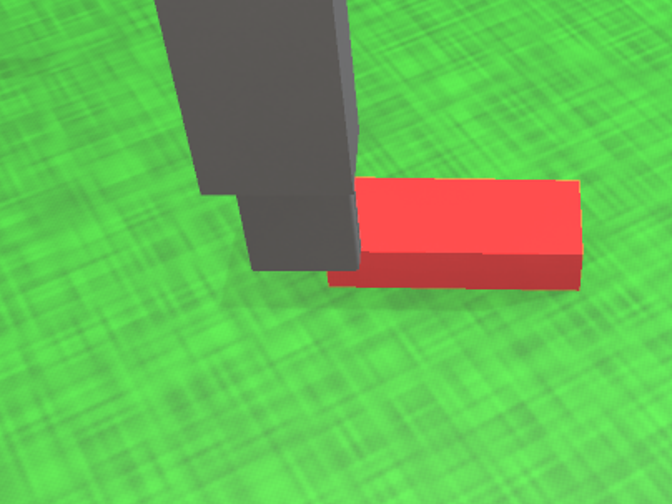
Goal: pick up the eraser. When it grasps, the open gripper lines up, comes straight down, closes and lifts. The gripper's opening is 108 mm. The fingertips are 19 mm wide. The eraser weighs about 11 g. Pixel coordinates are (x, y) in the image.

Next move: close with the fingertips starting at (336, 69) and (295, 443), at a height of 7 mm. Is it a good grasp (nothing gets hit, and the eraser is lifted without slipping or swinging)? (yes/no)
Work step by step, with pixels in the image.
Way in: clear.
The fingers overlap it by 5 mm from their tips.
Width at the pads: 21 mm
Once gripped, the pads press on it head-on.
Weight: about 11 g
Center of mass: (455, 233), 25 mm horizontally from the middle of where it's gripped
The pads can hold that.
Answer: yes
